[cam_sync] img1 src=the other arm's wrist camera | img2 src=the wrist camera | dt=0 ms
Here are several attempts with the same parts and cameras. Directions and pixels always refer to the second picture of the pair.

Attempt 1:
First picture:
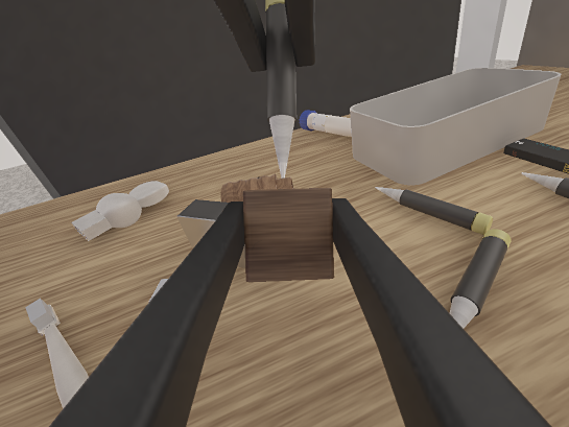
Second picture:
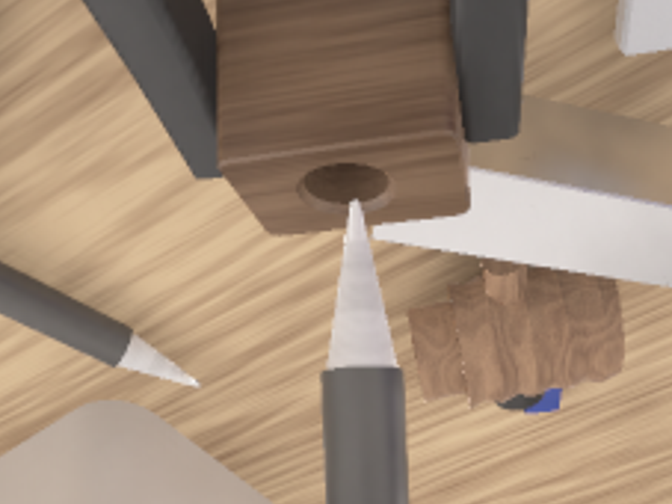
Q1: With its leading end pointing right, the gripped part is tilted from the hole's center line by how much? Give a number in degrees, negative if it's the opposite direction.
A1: -1
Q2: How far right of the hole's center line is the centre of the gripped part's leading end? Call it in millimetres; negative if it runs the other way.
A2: 1.4
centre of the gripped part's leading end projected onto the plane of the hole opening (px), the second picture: [354, 172]

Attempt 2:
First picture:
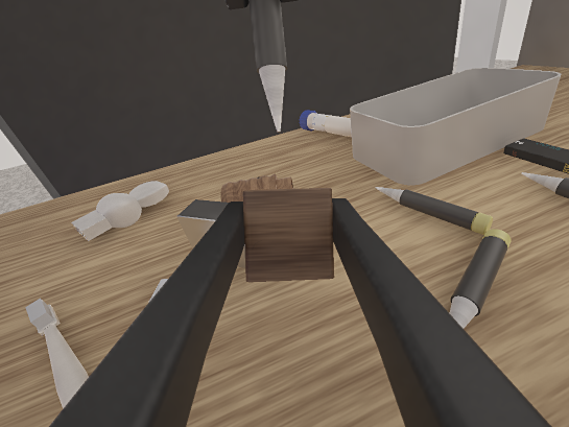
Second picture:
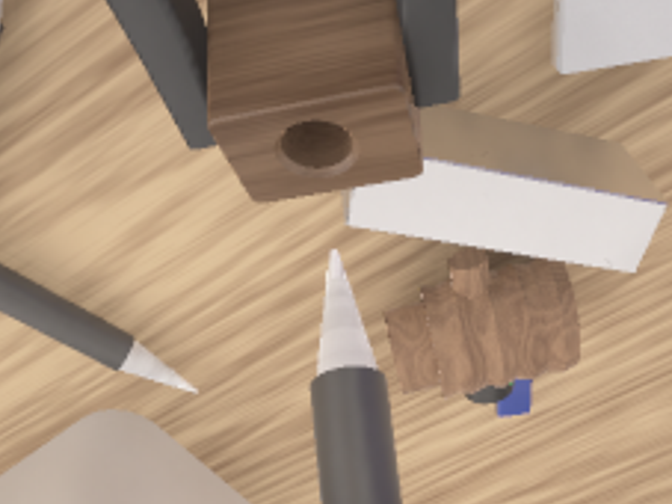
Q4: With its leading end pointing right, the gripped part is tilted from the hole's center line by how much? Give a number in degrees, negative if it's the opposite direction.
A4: -3
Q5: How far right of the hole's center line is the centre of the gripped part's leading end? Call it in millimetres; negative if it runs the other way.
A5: 2.7
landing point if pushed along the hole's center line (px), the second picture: [329, 130]

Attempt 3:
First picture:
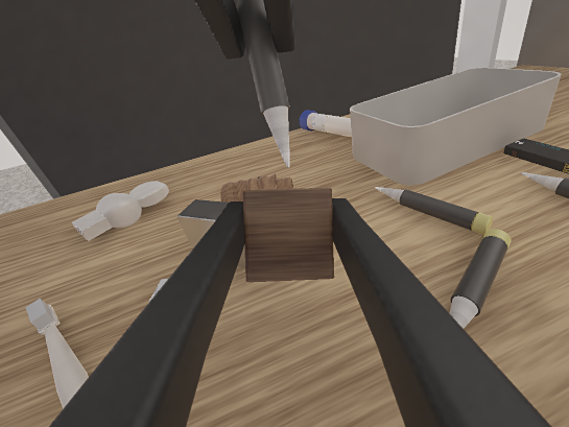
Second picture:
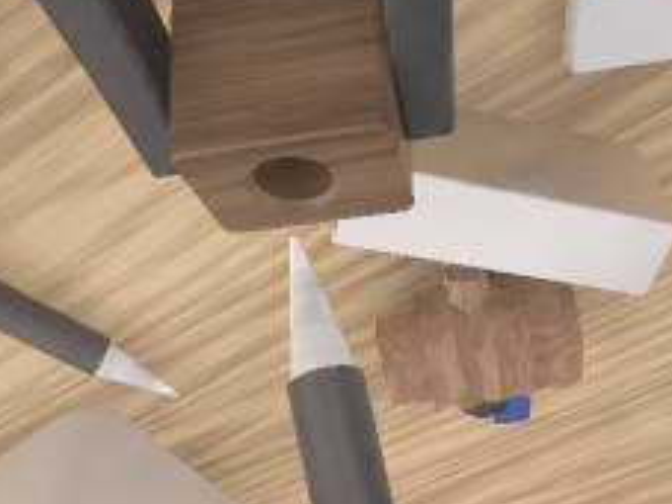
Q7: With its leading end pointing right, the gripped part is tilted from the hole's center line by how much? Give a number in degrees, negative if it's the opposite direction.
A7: -11
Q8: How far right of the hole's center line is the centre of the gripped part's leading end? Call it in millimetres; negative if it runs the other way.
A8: -0.1
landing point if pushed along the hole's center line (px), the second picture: [293, 185]

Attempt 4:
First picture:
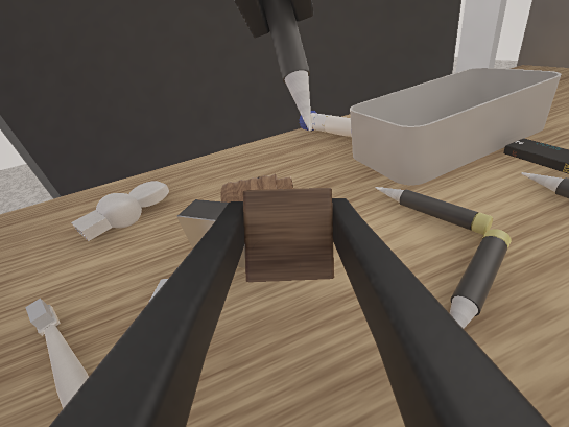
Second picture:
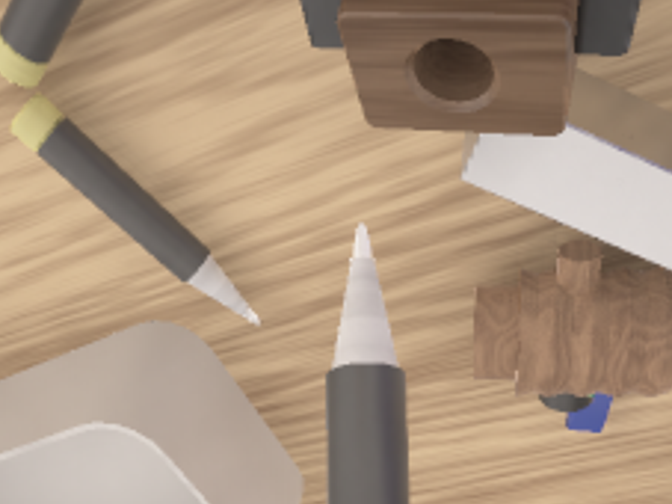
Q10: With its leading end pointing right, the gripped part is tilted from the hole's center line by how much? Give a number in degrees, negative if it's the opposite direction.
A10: -13
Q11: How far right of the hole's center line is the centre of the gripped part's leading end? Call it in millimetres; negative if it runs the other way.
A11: -10.5
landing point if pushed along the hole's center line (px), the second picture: [393, 88]

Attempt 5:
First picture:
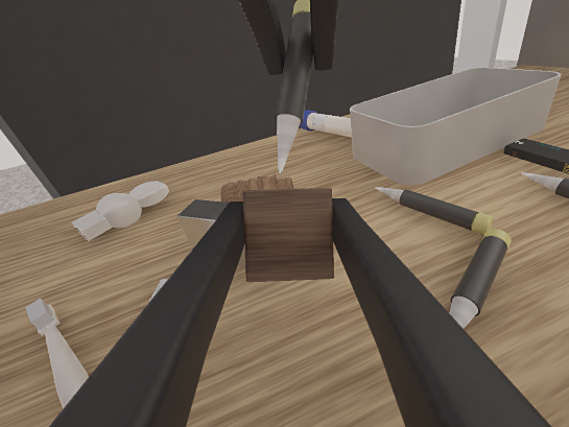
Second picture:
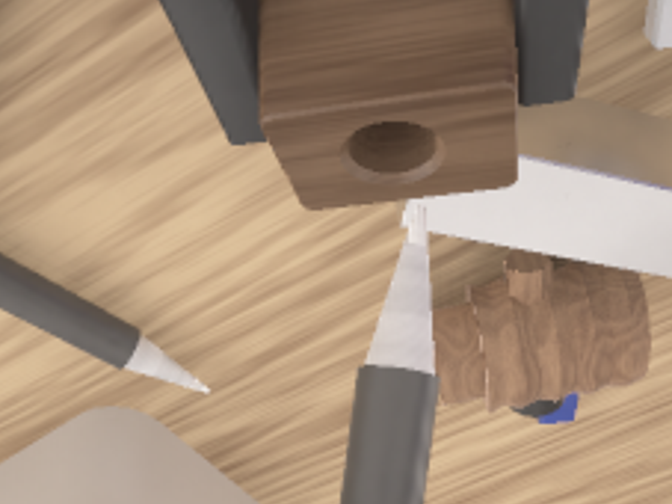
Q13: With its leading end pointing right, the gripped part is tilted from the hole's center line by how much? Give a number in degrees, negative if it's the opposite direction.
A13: 10
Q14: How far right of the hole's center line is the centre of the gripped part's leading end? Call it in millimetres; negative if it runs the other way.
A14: 4.7
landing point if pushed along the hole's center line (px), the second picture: [419, 161]

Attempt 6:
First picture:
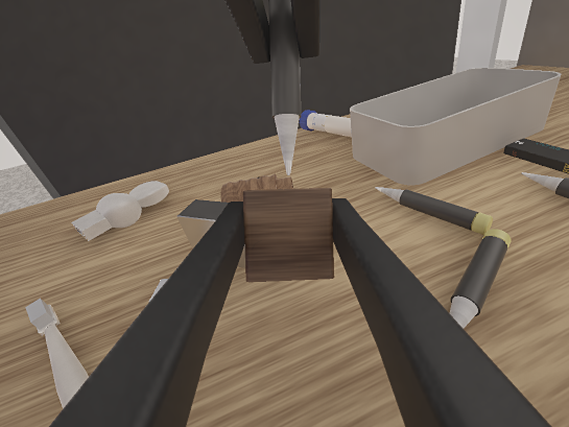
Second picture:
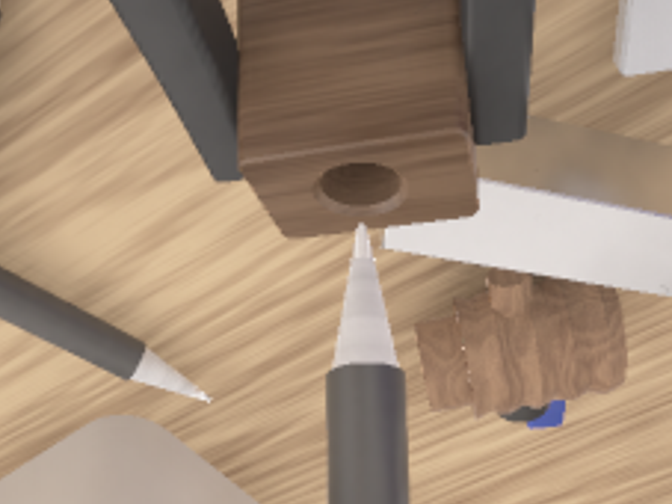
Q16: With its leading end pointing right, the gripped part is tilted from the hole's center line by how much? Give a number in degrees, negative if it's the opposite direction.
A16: 0
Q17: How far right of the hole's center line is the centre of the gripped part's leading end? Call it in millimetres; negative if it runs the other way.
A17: 0.0
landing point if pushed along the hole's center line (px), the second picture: [360, 191]
